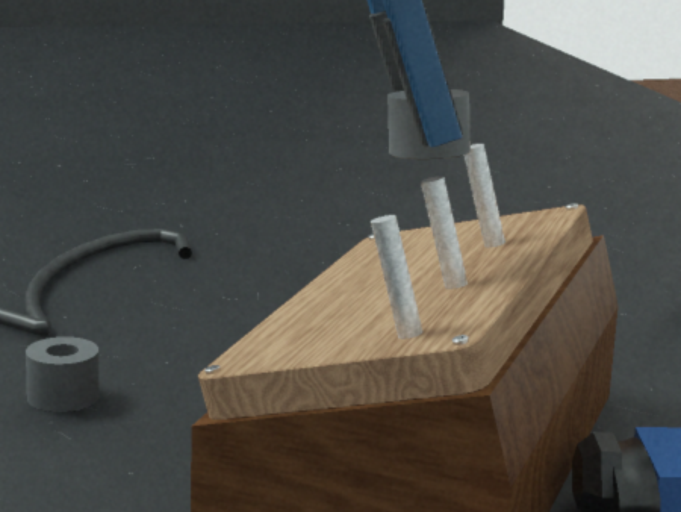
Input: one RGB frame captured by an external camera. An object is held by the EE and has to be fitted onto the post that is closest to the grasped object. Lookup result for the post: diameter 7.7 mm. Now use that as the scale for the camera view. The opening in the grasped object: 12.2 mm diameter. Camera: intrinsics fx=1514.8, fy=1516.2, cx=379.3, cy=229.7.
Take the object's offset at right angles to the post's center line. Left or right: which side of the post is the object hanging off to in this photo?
right

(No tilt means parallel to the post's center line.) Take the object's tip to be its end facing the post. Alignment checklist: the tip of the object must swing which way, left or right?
right

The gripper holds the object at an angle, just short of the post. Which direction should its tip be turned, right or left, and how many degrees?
Right, 11.2 degrees
